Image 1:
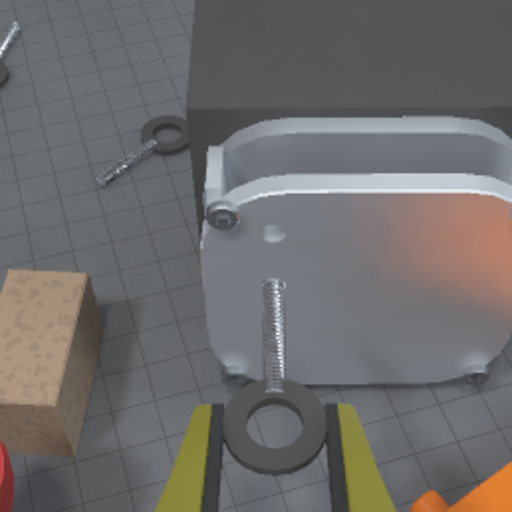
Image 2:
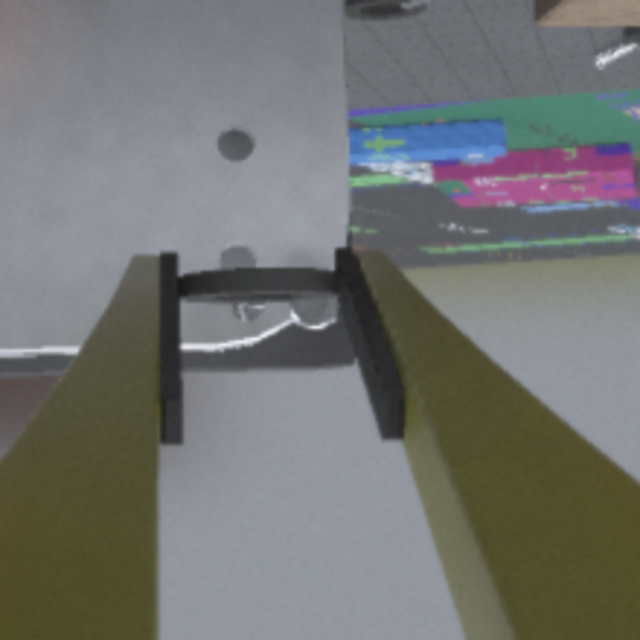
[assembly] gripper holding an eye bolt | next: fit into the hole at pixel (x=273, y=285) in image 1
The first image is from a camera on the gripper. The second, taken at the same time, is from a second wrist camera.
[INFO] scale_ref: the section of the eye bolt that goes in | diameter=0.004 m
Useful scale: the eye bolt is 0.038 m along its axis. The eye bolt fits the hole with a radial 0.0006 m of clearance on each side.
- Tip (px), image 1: (273, 285)
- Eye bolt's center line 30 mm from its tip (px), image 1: (274, 430)
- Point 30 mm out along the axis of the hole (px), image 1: (274, 403)
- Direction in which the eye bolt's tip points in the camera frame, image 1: [-0.01, -0.82, 0.58]
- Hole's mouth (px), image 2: (235, 142)
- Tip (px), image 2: (247, 305)
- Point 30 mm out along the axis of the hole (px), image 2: (245, 102)
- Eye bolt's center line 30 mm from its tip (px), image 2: (258, 285)
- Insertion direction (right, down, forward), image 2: [0.00, 0.08, 1.00]
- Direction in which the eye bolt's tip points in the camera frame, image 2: [0.01, 0.10, 1.00]
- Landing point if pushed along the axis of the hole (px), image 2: (240, 313)
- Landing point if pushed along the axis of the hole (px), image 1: (272, 208)
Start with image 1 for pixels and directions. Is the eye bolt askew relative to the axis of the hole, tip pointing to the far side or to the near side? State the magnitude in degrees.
Near side, 1°
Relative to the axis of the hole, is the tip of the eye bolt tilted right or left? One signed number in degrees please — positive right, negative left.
0
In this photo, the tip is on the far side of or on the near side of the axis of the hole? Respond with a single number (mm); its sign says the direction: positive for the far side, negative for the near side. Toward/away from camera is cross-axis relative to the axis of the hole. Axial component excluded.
-23.2
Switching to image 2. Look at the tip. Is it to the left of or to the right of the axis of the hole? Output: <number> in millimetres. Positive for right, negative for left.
0.6
